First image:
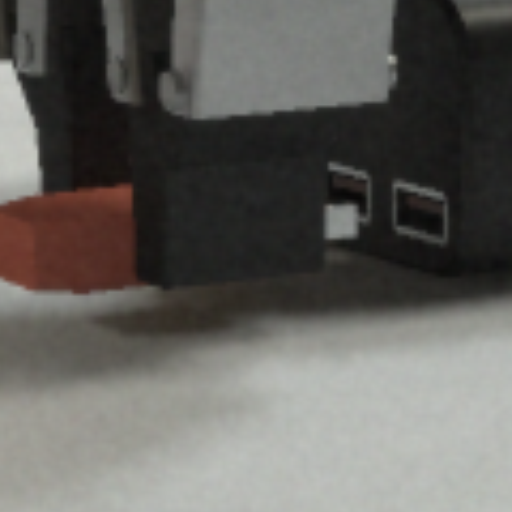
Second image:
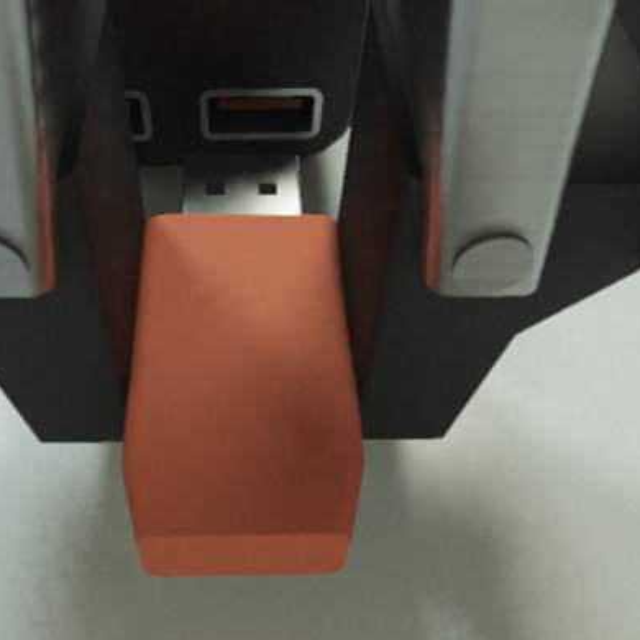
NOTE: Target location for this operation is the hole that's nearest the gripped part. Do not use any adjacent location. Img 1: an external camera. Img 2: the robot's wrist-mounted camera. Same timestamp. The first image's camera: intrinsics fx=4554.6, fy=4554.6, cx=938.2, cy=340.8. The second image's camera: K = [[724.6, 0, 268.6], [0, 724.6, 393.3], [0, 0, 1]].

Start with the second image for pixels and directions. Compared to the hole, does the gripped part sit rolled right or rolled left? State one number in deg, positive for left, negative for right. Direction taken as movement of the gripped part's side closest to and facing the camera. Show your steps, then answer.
Across its tip, its midline runs from [186, 169] to [296, 169]
Matched to the hole, that would run from [186, 169] to [296, 169]
So it's rolled about 0°
Final answer: 0

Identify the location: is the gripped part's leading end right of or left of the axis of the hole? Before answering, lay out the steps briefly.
Tip at [241, 169], hole at [261, 114]
Gap along the axis ≈ 10.5 mm
Pushed straight in, it lands at [237, 110]
Its miss has a component of 22.8 px left
Scale that way ≈ 8.53 px/mm
Offset = 22.8 / 8.53 = 2.7 mm
Final answer: Left

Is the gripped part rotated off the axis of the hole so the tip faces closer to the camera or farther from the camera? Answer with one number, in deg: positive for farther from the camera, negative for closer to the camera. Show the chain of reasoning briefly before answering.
If it were straight, the gripped part would be seen about 39° from end-on
It's seen about 39° from end-on
Its tail end leans 39 - 39 = 0°
Final answer: 0

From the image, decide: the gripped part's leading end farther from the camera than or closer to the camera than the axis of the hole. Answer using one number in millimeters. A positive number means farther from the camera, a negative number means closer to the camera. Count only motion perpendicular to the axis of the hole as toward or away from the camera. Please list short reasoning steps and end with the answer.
The second image: tip at [241, 169], hole at [261, 114]
The first image: tip at [336, 213], hole at [420, 212]
Let g be the gap along the axis, d the offset away from the second image's camera, and s the offset to the right in the second image
s ≈ -2.7 mm
In the second image it looks 5.4 mm out along the axis: 0.58 g + 0.81 d + 0.02 s = 5.4
In the first image it looks 10.4 mm out along the axis: 0.88 g + 0.06 d - 0.47 s = 10.4
Solving: g = 10.4 mm, d = -0.7 mm
Final answer: -0.7
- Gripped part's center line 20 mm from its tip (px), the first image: [191, 229]
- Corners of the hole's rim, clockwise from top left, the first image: [395, 186], [443, 199], [444, 238], [396, 225]
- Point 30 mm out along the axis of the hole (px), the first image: [207, 238]
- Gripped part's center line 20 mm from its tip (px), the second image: [242, 311]
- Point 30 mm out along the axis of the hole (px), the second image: [278, 310]
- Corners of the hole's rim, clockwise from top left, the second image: [206, 96], [315, 94], [312, 132], [208, 133]
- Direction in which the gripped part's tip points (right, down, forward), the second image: [-0.03, -0.83, 0.55]
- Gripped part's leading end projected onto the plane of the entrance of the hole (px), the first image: [409, 204]
